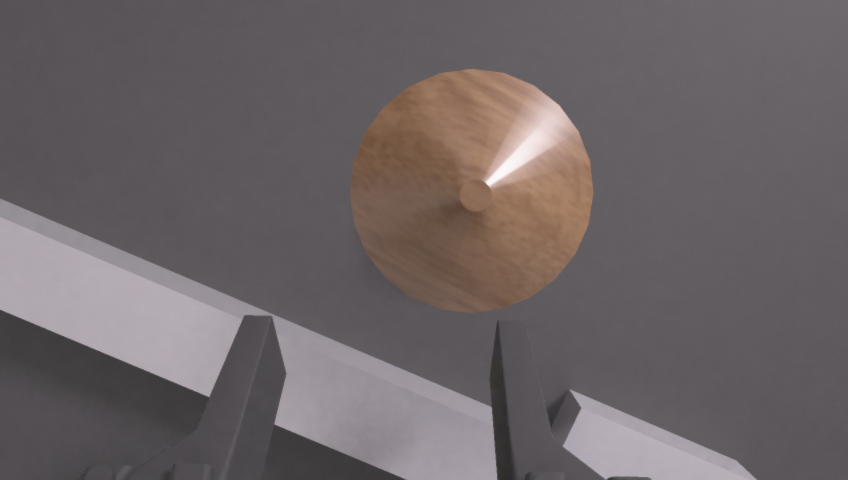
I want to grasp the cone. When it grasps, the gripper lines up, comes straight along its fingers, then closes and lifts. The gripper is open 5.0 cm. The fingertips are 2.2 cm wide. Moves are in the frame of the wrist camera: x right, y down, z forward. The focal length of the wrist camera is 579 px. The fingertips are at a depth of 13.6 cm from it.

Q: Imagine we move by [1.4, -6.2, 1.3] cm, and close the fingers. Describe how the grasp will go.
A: The fingers miss it, and close on air.

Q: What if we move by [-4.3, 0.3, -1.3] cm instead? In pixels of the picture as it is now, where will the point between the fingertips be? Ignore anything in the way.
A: [180, 374]
